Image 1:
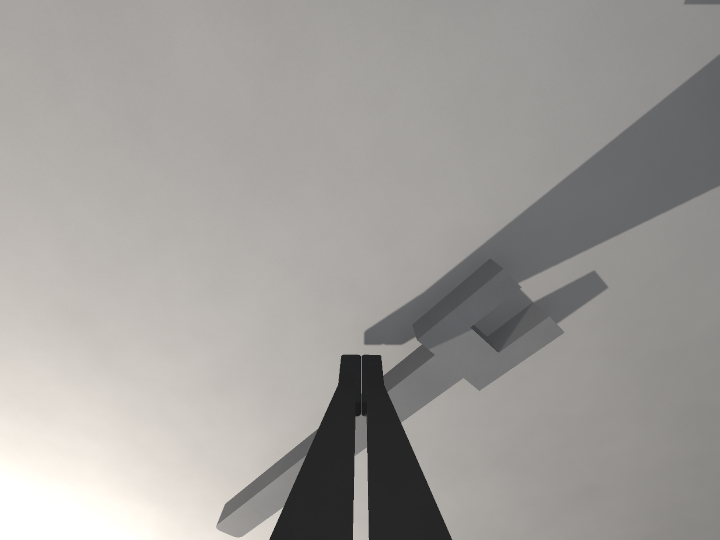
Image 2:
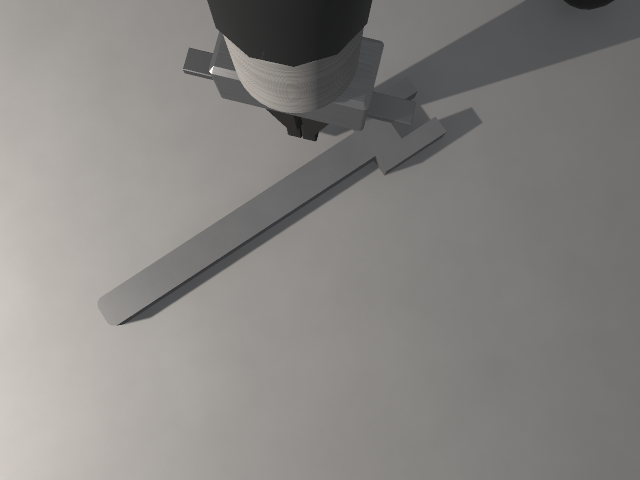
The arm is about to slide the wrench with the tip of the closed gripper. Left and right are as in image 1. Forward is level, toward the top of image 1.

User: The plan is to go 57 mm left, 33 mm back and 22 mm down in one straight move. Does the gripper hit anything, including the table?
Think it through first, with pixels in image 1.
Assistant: Path of the gripper's tip: [361, 361] to [271, 377]
Height above the table: 7 mm to -15 mm
After 24 mm, a finger hits the table at [327, 362].
Answer: Yes
